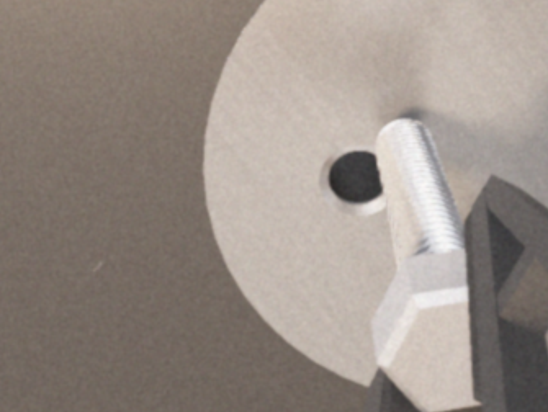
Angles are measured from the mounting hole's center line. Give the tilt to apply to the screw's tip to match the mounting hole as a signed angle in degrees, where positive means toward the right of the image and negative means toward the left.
+3°
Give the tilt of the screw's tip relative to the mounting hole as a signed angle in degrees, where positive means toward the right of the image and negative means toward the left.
-3°
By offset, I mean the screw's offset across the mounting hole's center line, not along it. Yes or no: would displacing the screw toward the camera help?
No
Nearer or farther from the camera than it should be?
nearer
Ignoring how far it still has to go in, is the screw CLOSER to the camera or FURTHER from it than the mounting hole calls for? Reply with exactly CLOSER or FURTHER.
CLOSER
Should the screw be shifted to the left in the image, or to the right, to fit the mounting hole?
It should be shifted to the left.
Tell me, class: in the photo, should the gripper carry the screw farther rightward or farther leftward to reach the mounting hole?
It should carry it farther leftward.
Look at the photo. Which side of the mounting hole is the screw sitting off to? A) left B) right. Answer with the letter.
B
